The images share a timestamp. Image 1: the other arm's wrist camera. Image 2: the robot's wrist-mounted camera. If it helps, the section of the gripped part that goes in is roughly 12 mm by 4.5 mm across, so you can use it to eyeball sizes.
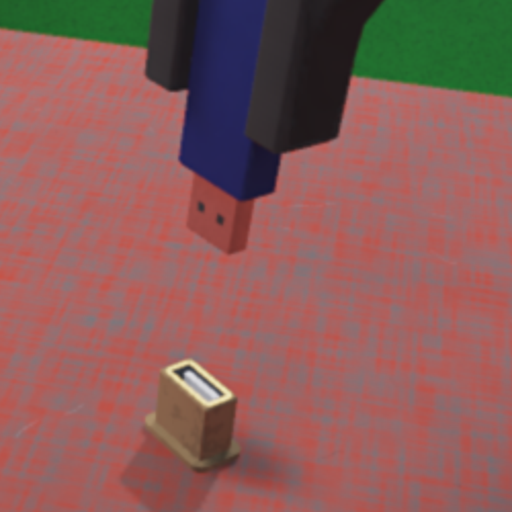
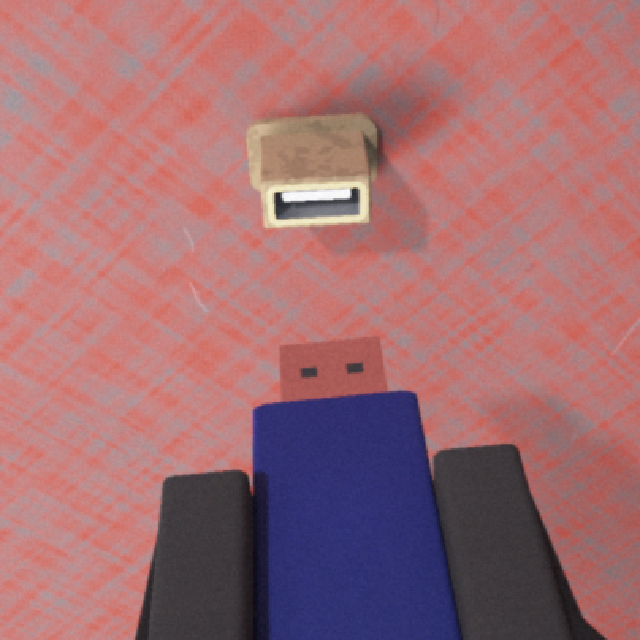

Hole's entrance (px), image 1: [198, 382]
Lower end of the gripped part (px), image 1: [215, 238]
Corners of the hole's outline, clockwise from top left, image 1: [169, 370], [189, 363], [227, 395], [207, 403]
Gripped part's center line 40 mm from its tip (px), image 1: [251, 19]
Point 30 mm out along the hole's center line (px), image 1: [214, 251]
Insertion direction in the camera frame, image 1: [-0.05, 0.77, 0.64]
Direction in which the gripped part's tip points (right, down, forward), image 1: [-0.09, 0.78, 0.62]
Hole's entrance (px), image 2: [317, 203]
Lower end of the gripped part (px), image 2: [330, 354]
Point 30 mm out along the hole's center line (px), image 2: [329, 340]
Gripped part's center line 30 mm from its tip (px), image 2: [348, 545]
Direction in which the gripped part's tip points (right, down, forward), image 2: [-0.08, -0.61, 0.79]
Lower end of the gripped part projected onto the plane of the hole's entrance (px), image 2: [317, 203]
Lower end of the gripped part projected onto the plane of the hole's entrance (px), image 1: [198, 382]

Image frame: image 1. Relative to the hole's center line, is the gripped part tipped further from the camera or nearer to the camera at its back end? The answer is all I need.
Further

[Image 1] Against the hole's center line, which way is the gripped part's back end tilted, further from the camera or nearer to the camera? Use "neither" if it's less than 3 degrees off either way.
neither

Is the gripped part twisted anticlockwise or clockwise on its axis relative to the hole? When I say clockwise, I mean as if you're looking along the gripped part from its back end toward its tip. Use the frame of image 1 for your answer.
Anticlockwise

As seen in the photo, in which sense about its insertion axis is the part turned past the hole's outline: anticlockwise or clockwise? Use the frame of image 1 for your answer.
anticlockwise

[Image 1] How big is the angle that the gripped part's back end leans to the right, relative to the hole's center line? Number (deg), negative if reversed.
2.1
